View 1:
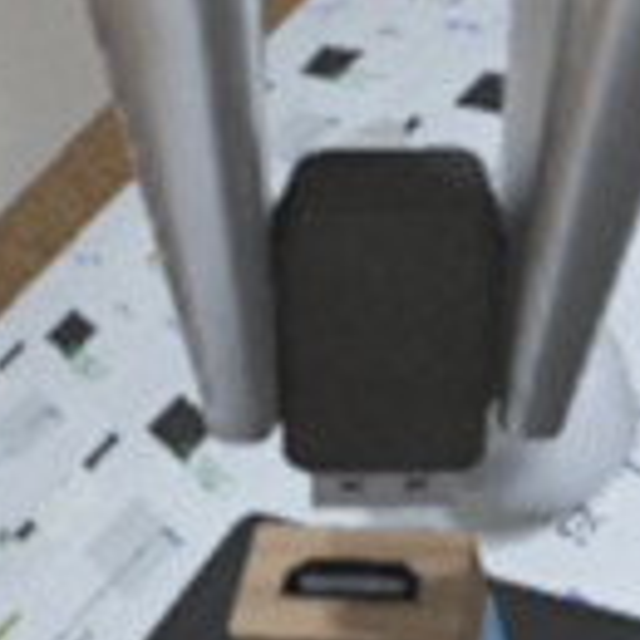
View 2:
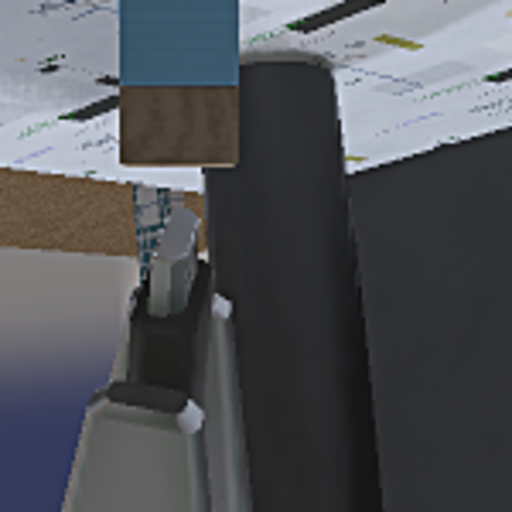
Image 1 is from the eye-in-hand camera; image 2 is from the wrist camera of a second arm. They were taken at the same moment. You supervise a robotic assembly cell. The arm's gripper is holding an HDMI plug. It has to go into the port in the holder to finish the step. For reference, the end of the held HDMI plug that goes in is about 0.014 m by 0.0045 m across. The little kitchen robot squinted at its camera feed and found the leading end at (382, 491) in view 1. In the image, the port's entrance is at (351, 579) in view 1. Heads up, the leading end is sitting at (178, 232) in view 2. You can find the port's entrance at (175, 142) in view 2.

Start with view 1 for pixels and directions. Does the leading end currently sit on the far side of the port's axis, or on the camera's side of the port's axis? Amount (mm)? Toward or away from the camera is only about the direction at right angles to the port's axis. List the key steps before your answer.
View 1: leading end at (382, 491), port at (351, 579)
View 2: leading end at (178, 232), port at (175, 142)
Let g be the gap along the axis, d the offset away from view 1's camera, and s the offset to the right in view 1
s ≈ 5.8 mm
In view 1 it looks 7.1 mm out along the axis: 0.63 g + 0.77 d - 0.02 s = 7.1
In view 2 it looks 12.2 mm out along the axis: 0.97 g + 0.1 d - 0.22 s = 12.2
Solving: g = 14.1 mm, d = -2.2 mm
Answer: Camera's side, 2.2 mm

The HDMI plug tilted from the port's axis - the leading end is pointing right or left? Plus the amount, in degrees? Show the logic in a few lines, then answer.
Leading end at (382, 491)
30 mm back along its center line: (386, 292)
If it were straight, that would be at (313, 274)
The difference has a component of 62.3 px right
At about 11.51 px/mm, that's 62.3 / 11.51 = 5.4 mm
Its rear end leans asin(5.4 / 30) = 10° that way, so its leading end points left
Answer: Left, 10 deg

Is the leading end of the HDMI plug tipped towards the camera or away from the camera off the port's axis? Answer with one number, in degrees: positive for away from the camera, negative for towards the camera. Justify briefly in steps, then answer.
Leading end at (382, 491)
30 mm back along its center line: (386, 292)
If it were straight, that would be at (313, 274)
The difference has a component of 33.6 px towards the camera
At about 7.71 px/mm, that's 33.6 / 7.71 = 4.4 mm
Its rear end leans asin(4.4 / 30) = 8° that way, so its leading end points away from the camera
Answer: 8

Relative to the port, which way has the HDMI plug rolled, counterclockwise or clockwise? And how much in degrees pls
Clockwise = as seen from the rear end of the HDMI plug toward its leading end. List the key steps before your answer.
Across its leading end, its midline runs from (311, 491) to (453, 490)
Matched to the port, that would run from (312, 479) to (452, 502)
So it's rolled about 12° counterclockwise
Answer: Counterclockwise, 12 deg
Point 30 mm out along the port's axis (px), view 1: (283, 386)
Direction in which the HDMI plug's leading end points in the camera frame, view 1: [0.04, 0.63, 0.77]
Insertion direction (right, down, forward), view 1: [0.25, 0.69, 0.68]
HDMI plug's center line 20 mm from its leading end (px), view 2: (169, 357)
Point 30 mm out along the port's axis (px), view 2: (175, 364)
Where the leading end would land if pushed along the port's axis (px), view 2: (178, 131)
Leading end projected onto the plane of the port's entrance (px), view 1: (409, 577)
